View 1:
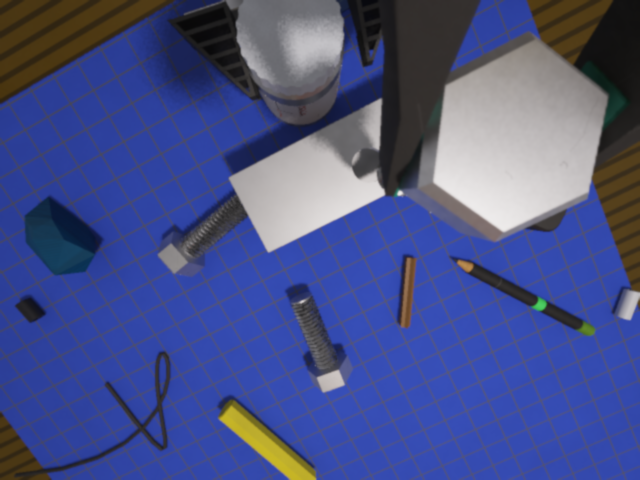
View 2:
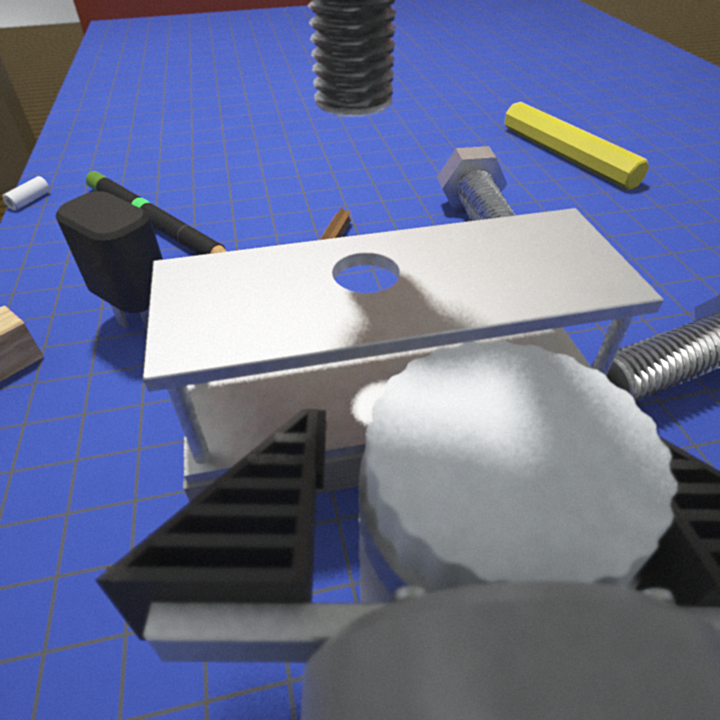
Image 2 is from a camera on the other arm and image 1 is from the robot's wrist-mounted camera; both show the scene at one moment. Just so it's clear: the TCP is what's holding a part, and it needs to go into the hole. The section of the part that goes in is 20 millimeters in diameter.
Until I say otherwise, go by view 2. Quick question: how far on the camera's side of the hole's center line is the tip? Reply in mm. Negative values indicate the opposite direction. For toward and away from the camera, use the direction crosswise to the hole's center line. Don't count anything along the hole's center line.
-9.4
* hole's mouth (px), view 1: (369, 165)
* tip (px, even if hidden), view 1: (398, 173)
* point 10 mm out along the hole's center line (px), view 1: (372, 163)
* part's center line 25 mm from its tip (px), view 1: (417, 167)
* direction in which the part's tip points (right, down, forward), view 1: [0.00, -0.16, 0.99]
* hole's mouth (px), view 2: (365, 271)
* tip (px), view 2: (353, 102)
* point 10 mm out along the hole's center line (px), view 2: (365, 242)
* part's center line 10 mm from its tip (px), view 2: (353, 58)
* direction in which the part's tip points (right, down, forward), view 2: [0.01, 0.71, 0.70]
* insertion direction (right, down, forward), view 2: [0.02, 0.70, 0.71]
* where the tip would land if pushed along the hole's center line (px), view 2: (355, 253)
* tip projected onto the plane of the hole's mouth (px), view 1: (377, 179)
